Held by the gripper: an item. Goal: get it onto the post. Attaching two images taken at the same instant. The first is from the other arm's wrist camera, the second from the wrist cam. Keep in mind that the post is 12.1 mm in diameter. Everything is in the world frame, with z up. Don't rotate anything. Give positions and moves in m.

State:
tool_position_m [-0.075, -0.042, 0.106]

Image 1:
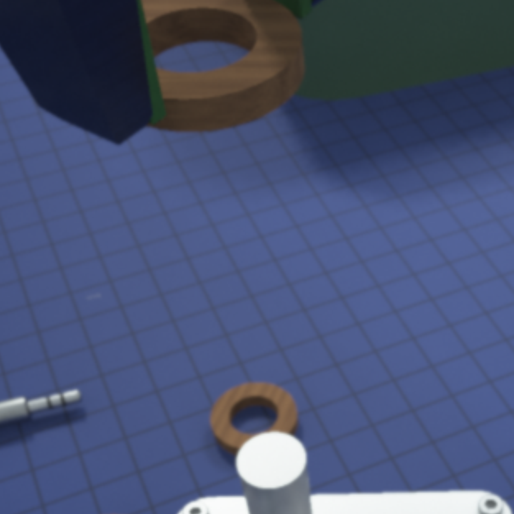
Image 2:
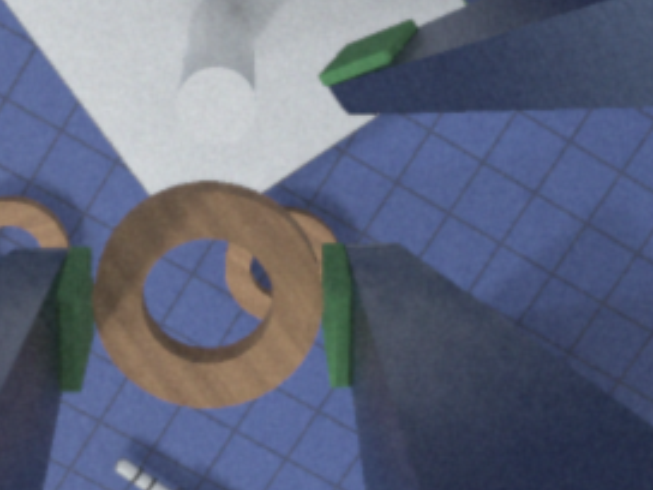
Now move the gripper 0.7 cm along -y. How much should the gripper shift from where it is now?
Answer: [0.000, -0.007, 0.000]
